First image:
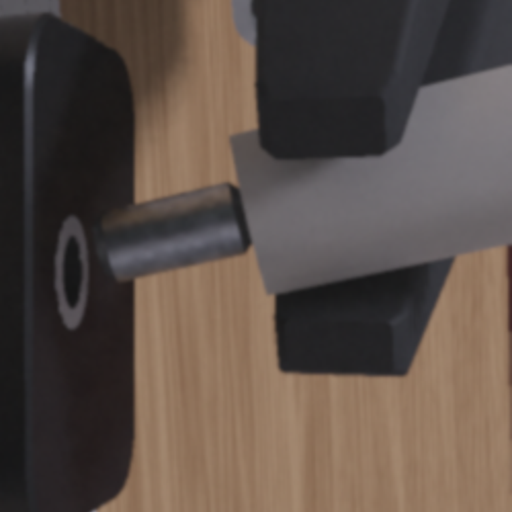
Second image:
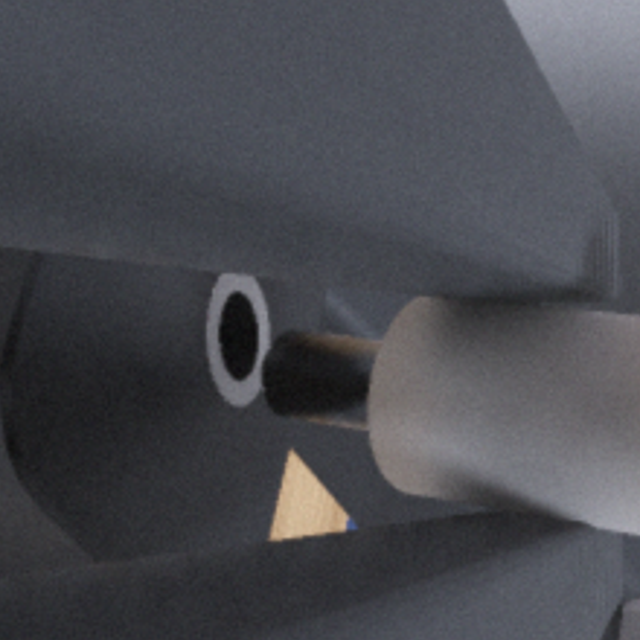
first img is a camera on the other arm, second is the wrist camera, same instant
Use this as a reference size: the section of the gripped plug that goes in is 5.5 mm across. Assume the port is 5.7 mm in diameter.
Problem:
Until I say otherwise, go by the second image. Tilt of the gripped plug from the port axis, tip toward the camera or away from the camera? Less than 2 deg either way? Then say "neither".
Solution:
Away

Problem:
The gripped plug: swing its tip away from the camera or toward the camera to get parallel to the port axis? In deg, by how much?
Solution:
Toward, 12 deg

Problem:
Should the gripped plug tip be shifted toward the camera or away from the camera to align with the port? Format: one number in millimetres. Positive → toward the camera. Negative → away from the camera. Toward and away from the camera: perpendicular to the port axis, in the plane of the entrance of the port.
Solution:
0.3

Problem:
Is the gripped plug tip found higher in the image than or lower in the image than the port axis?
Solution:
Lower

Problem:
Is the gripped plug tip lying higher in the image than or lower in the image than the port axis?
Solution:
Lower

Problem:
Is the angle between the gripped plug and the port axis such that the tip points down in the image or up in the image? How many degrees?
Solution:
Up, 7 deg
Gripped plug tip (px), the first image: (100, 249)
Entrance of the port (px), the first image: (72, 272)
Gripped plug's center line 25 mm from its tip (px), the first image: (452, 168)
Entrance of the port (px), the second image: (238, 336)
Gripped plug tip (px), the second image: (279, 371)
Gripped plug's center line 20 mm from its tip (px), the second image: (557, 413)
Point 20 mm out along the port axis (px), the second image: (543, 329)
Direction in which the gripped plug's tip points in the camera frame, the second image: [-0.85, -0.13, 0.50]
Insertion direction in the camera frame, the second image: [-0.95, 0.01, 0.32]
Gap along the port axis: 2.6 mm
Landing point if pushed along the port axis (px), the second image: (241, 372)
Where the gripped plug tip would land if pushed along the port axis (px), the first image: (66, 249)

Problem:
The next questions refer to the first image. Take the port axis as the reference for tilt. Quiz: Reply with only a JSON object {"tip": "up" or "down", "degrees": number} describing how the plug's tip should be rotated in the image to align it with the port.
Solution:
{"tip": "up", "degrees": 13}

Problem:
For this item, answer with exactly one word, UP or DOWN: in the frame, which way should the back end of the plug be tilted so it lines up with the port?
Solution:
DOWN
